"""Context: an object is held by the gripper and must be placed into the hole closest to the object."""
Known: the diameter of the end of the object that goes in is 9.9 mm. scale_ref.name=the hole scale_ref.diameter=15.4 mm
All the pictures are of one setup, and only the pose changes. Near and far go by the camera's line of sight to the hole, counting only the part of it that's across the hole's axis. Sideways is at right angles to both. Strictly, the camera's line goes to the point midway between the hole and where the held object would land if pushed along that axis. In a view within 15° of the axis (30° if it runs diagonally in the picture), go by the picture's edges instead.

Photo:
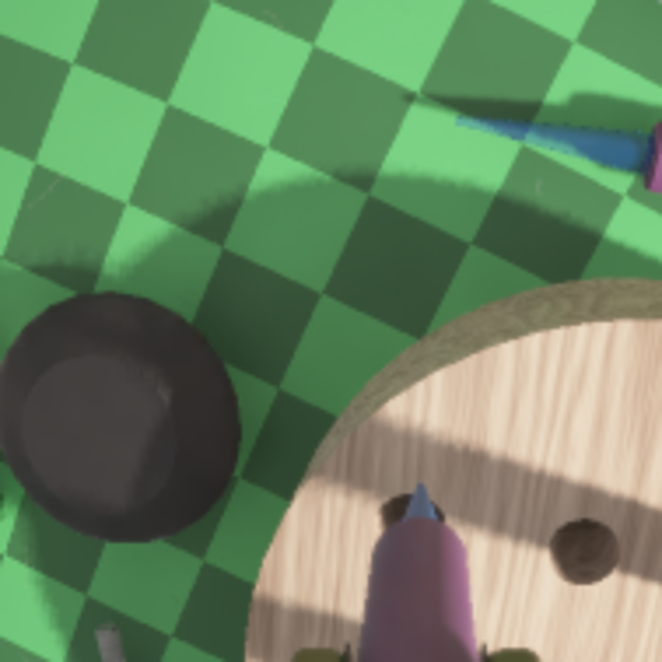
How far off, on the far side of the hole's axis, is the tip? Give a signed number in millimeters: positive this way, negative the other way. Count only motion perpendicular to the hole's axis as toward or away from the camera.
-10.2

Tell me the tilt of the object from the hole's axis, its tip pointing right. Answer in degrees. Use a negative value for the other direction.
-3
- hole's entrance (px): (410, 528)
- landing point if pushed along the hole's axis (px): (421, 483)

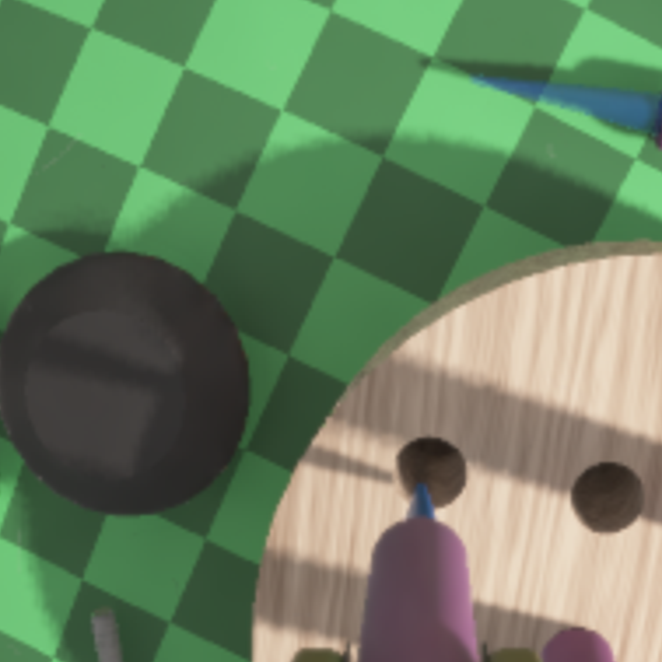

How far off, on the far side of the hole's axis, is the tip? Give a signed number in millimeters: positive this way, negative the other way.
3.1

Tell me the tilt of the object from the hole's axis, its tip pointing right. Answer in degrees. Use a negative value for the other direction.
-3
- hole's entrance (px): (429, 473)
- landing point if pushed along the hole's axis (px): (421, 487)

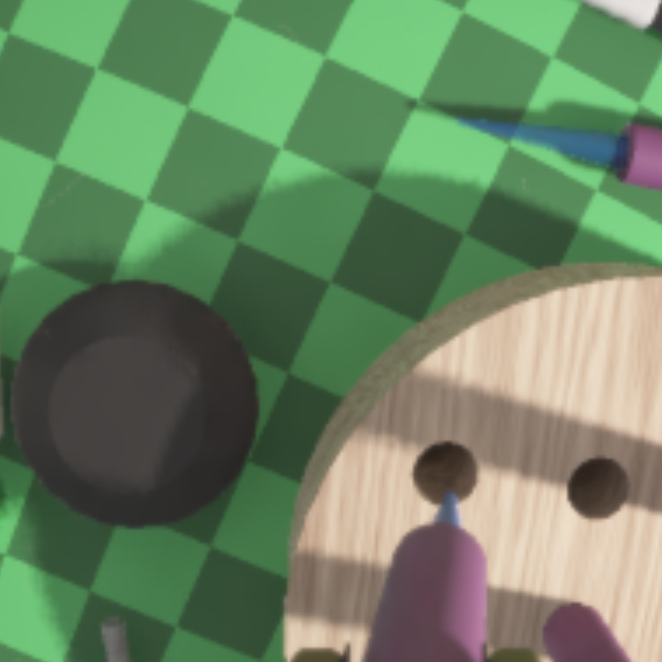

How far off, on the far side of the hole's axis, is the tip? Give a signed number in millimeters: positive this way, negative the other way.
-3.8

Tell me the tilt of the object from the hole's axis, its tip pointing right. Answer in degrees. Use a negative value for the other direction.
9
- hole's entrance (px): (445, 474)
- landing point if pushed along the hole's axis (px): (435, 461)

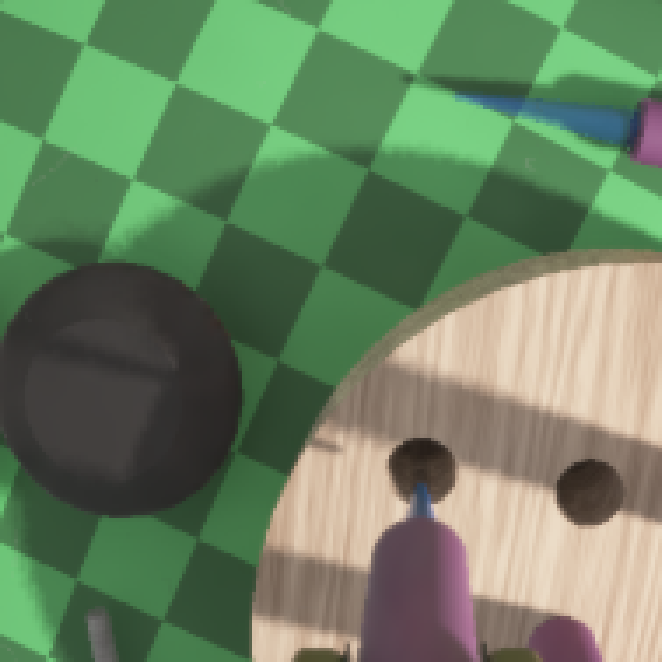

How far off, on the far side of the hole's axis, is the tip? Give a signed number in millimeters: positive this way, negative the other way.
0.0

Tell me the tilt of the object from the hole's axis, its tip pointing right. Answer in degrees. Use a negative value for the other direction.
0
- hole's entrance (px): (421, 472)
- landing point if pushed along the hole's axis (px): (421, 472)

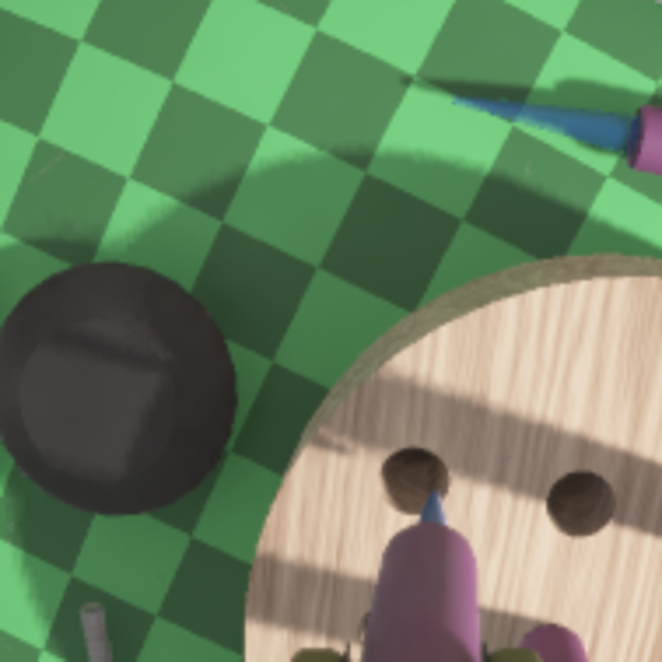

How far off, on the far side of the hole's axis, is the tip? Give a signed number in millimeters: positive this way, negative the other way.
-0.9

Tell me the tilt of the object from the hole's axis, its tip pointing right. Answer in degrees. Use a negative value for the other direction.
2
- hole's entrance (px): (413, 481)
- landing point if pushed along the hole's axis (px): (434, 477)

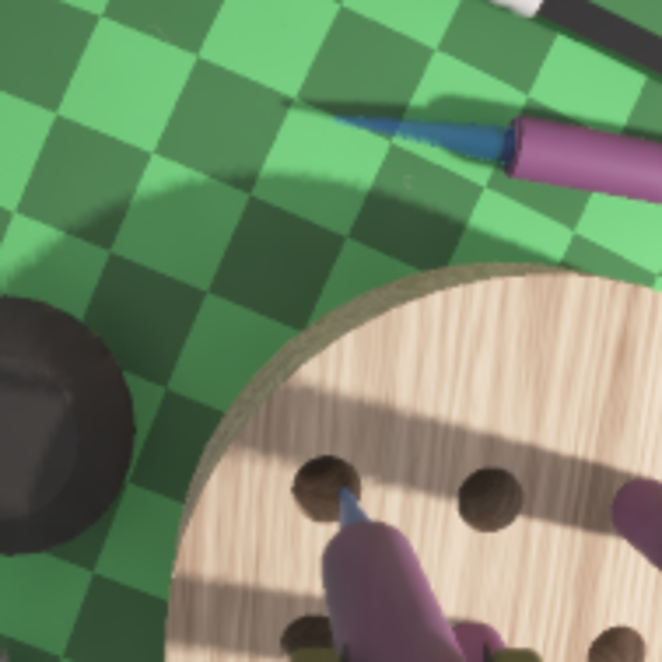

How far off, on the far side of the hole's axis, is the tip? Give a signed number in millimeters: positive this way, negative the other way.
-2.7

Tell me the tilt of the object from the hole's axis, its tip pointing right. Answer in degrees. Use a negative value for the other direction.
1
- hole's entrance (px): (326, 490)
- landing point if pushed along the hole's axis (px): (336, 473)

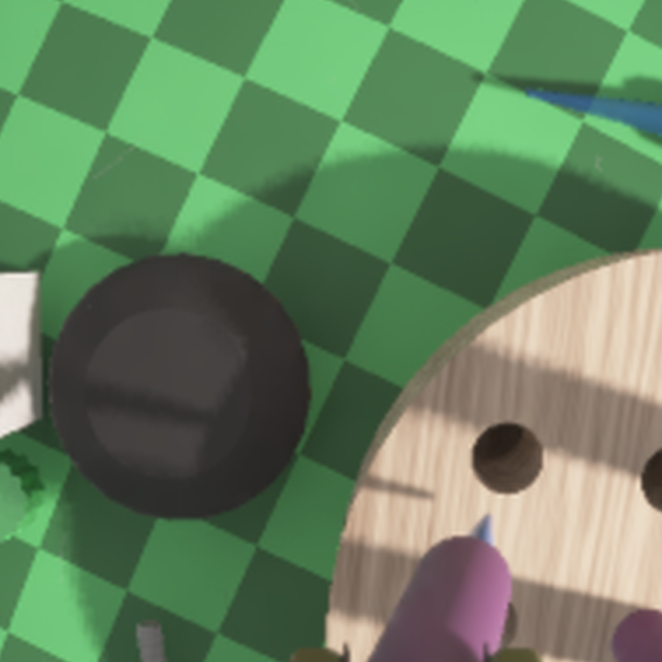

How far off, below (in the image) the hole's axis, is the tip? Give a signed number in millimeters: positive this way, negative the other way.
10.9

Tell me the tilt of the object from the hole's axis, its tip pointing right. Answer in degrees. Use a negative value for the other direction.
9
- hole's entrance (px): (507, 458)
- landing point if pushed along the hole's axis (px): (485, 509)

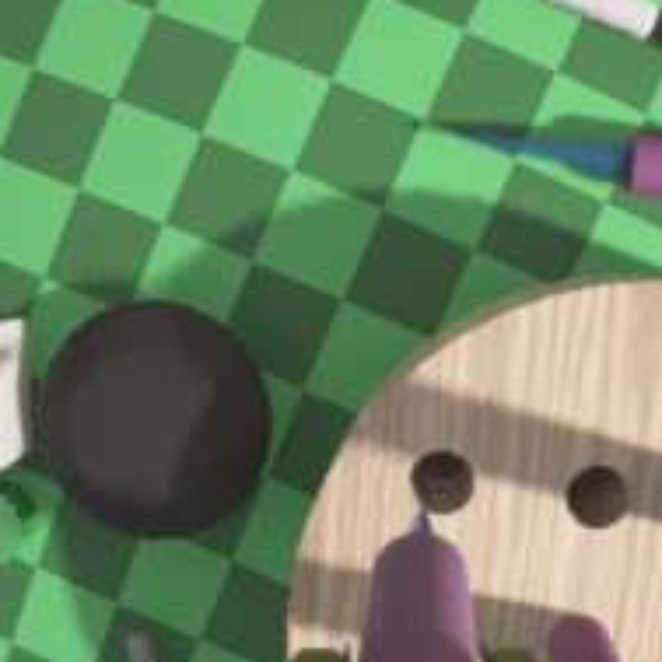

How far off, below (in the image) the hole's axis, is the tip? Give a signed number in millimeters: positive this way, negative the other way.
-0.8

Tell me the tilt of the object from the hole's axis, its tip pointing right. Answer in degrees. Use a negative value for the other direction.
0
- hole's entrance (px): (441, 483)
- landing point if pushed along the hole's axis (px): (422, 479)
